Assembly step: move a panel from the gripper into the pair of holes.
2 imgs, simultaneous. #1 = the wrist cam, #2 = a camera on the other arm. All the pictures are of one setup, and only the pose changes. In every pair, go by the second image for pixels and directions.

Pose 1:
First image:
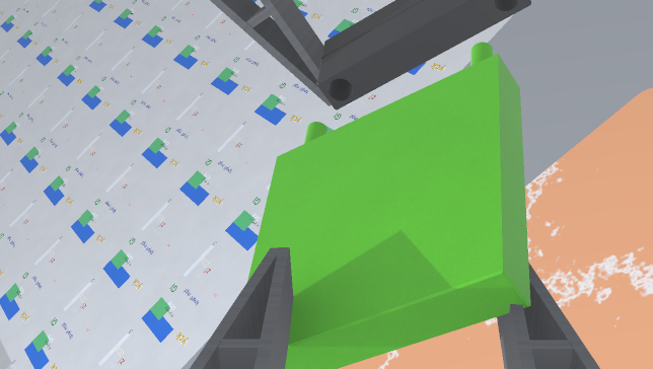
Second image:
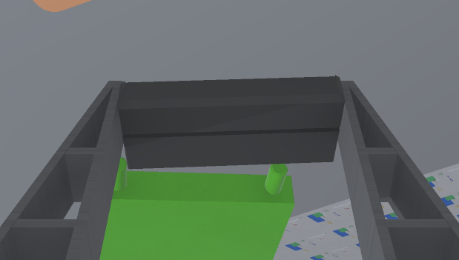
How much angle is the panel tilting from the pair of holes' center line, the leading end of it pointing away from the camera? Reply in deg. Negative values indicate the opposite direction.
-5
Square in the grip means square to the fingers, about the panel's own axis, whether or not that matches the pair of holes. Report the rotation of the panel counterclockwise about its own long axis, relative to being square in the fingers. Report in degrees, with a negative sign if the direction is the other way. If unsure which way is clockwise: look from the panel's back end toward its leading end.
32
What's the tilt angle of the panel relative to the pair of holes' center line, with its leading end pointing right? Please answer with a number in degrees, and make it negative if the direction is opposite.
6
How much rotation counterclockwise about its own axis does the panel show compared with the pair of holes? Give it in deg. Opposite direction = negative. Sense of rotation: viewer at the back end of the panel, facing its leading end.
0
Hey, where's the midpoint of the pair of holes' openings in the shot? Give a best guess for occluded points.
(230, 153)
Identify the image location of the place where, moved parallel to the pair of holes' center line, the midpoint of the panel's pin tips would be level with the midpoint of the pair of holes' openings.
(198, 144)

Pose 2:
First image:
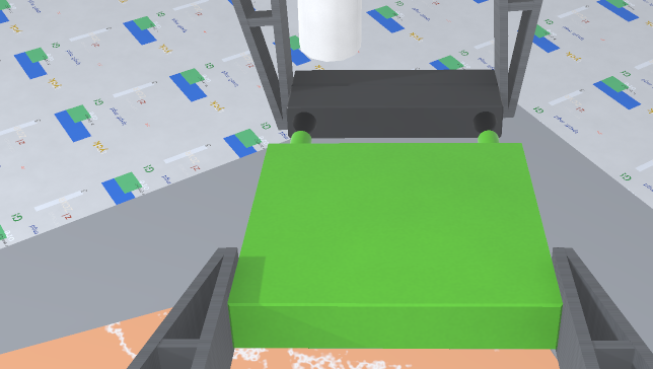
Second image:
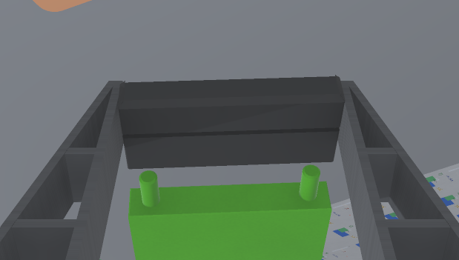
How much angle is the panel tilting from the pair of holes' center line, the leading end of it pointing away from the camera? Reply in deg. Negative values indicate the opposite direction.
0
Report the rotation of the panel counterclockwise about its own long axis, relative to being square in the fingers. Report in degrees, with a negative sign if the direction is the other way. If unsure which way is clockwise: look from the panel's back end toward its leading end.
0
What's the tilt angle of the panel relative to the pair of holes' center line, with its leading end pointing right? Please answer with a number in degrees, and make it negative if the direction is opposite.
0
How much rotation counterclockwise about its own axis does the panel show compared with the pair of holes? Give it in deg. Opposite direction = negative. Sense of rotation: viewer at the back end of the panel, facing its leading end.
0
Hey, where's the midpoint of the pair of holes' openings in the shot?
(230, 153)
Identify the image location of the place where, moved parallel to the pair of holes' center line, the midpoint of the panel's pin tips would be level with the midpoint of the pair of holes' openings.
(230, 153)

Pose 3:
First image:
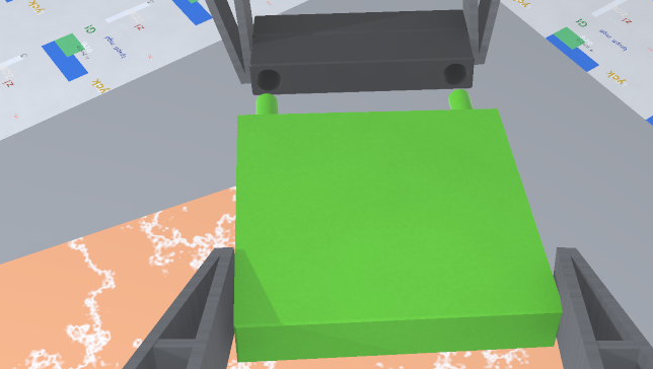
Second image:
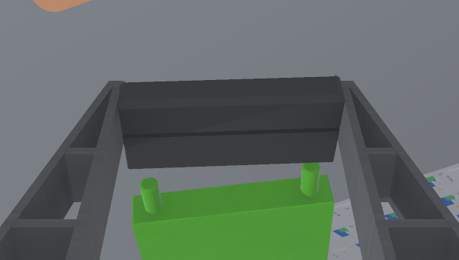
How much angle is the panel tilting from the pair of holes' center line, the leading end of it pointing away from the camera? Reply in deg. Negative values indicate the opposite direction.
-1
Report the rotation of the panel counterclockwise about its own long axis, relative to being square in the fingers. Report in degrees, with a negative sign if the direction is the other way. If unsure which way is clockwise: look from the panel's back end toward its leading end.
-3
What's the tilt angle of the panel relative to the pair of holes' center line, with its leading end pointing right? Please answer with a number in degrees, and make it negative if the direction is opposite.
-3
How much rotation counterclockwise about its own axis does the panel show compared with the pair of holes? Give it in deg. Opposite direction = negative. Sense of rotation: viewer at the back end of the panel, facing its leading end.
-3
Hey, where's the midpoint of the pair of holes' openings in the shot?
(230, 153)
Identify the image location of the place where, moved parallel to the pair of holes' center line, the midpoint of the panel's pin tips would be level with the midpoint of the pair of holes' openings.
(230, 153)

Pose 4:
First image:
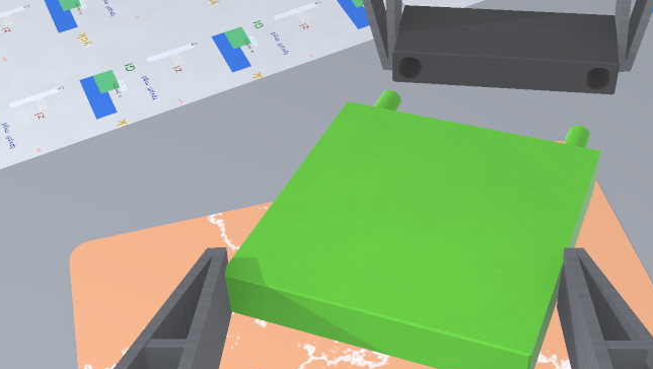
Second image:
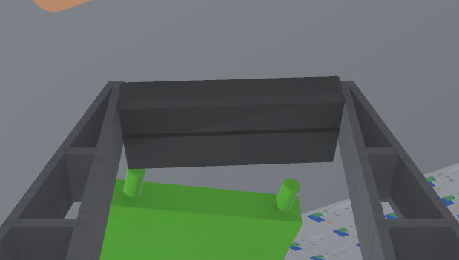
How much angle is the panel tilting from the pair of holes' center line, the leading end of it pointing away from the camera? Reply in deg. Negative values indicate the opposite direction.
1
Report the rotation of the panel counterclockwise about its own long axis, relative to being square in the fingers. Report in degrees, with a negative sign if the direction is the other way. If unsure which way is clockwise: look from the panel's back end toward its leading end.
0
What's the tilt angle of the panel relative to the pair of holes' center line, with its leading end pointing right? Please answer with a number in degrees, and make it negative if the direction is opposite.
13
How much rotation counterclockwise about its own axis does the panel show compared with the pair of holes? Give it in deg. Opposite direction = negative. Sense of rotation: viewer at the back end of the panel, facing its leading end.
0
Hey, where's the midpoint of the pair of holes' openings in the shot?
(230, 153)
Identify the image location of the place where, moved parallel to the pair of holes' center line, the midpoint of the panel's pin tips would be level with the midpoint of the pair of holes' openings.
(216, 145)

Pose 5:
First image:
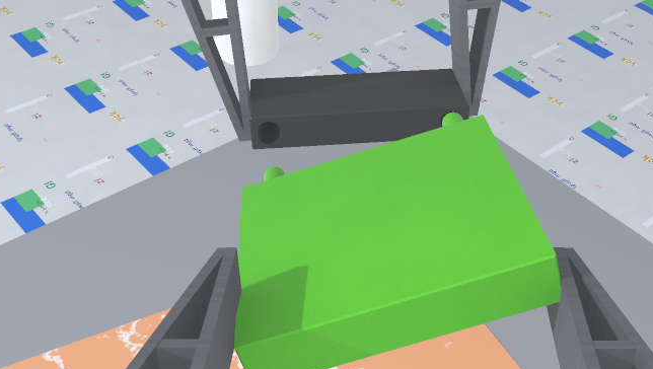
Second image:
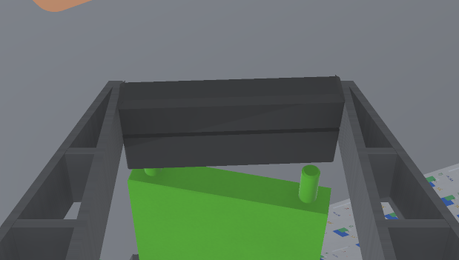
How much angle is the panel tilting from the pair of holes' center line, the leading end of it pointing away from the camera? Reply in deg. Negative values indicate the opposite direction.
2
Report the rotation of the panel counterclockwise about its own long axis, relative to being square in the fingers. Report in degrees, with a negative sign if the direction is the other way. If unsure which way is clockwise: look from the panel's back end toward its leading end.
15
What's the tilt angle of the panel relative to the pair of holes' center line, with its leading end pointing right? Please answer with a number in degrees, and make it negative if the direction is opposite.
0
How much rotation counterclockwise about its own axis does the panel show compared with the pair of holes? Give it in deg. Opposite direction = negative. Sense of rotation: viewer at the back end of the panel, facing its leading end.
15
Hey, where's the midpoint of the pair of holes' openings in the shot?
(230, 153)
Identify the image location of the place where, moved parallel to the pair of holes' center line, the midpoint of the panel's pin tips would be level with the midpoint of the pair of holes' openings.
(229, 144)
